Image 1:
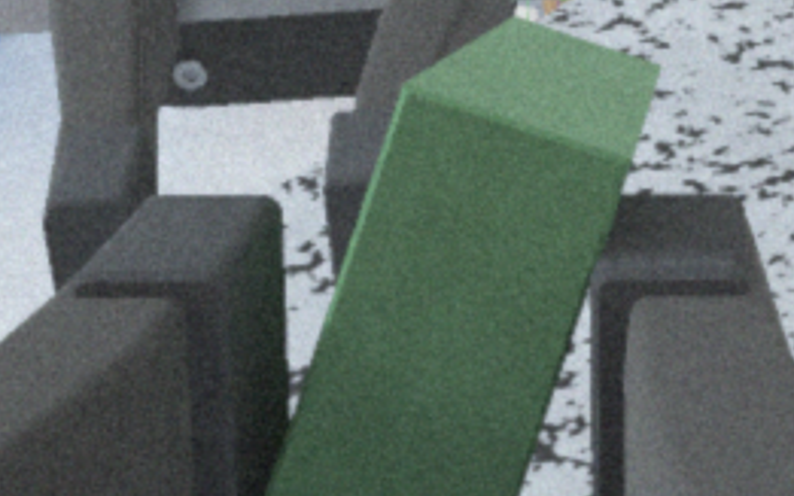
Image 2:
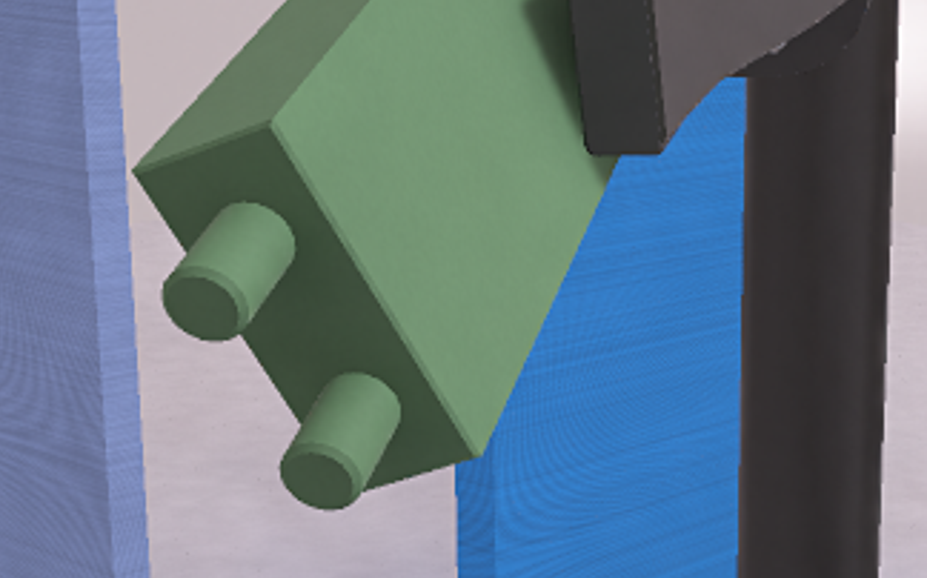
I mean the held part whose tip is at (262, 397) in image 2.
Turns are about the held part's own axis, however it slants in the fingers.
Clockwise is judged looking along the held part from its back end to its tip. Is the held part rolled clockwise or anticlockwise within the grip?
Clockwise
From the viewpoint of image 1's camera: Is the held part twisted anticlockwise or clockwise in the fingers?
Clockwise
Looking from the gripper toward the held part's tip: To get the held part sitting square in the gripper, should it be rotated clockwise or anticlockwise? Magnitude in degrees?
19 degrees anticlockwise
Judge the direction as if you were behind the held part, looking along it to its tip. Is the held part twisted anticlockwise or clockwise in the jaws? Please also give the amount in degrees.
19 degrees clockwise
